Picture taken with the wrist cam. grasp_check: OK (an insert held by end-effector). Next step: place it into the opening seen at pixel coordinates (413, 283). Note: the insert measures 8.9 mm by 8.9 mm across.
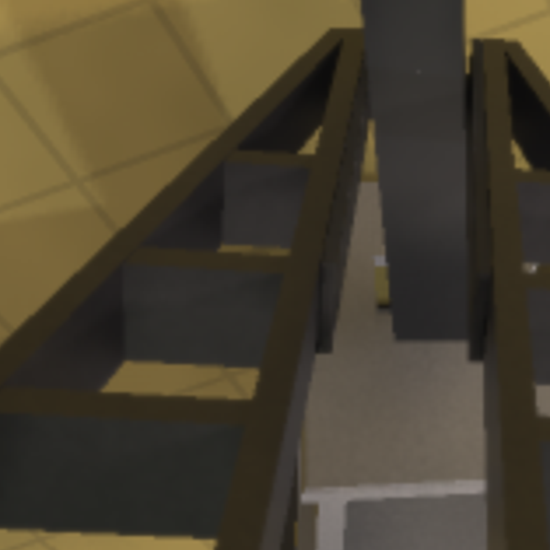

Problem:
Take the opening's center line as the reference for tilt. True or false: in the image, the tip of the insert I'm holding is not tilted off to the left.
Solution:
True
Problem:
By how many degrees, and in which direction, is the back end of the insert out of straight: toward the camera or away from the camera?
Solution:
8°, toward the camera
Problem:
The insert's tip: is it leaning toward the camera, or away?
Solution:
away
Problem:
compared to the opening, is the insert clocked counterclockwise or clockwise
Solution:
clockwise
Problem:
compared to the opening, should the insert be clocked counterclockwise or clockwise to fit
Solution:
counterclockwise
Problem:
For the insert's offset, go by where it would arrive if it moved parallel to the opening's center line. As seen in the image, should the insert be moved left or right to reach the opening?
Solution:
Left
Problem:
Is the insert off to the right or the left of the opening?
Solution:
It's off to the right.
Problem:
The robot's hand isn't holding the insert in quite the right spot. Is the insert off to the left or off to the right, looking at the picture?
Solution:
It's off to the right.
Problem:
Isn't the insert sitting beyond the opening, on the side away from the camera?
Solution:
No
